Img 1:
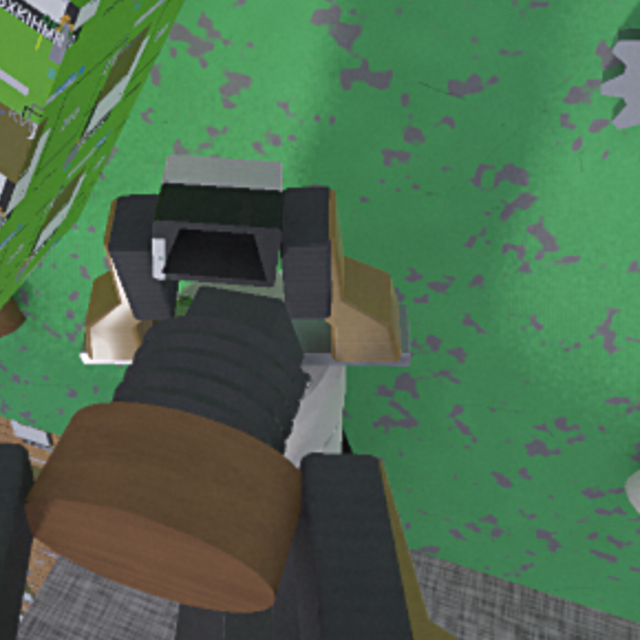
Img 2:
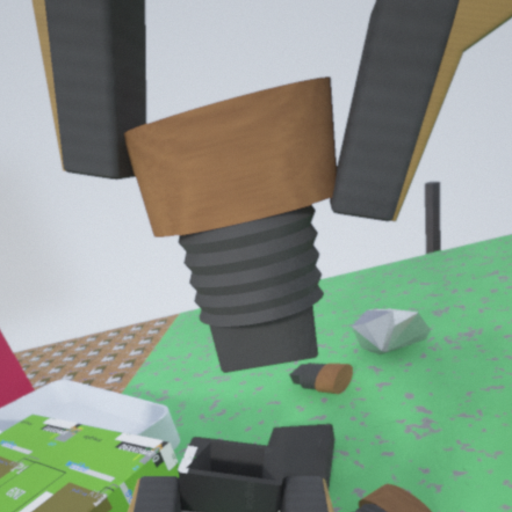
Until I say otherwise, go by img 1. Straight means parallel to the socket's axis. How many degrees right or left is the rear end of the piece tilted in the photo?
14.1° left.
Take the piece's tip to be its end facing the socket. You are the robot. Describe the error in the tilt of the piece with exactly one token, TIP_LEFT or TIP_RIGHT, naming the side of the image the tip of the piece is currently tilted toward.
TIP_RIGHT
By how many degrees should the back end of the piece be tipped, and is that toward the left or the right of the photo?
14.1°, toward the right.
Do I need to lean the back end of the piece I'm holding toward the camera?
Yes.
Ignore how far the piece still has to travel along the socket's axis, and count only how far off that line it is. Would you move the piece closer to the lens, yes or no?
No
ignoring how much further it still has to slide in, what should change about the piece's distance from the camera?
make it farther
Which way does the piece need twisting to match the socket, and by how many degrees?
Clockwise, 5.9°
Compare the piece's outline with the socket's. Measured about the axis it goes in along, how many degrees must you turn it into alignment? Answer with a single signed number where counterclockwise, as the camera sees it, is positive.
-5.9 degrees
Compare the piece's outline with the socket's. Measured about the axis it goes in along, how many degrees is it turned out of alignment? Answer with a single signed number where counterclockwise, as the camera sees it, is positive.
+5.9 degrees
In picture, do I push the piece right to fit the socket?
No
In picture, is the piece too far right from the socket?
Yes
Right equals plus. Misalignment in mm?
6.4 mm
